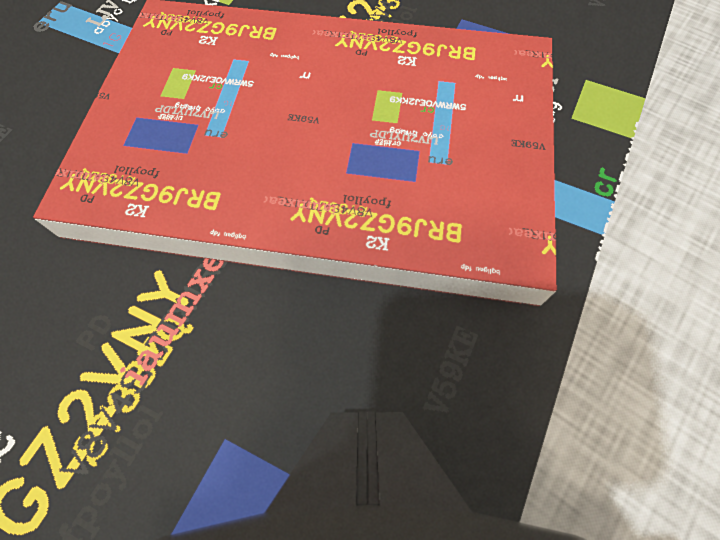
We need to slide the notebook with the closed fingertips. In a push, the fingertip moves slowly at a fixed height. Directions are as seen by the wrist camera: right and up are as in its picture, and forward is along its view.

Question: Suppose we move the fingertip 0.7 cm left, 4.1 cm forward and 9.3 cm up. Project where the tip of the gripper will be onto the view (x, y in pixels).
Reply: (343, 108)

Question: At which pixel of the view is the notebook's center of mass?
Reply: (318, 132)

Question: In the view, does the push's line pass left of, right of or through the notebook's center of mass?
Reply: Right of it

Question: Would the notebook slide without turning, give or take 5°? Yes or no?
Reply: No

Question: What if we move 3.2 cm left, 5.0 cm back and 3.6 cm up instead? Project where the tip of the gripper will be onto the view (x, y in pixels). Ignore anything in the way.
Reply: (133, 283)
